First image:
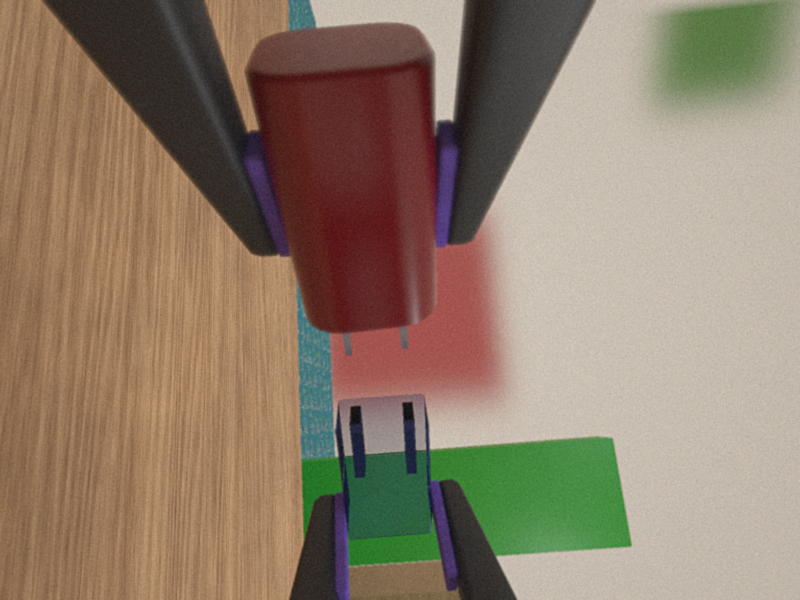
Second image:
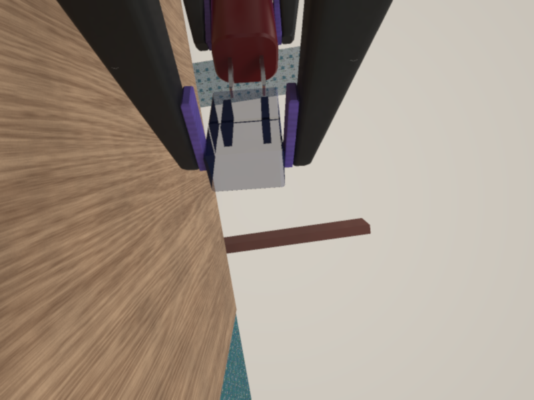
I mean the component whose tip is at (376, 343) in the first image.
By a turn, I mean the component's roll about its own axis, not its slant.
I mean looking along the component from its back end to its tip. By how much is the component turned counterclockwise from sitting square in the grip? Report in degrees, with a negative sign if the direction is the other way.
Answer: 3
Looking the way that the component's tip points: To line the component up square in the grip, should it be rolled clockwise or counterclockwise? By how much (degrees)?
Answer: clockwise, 3°
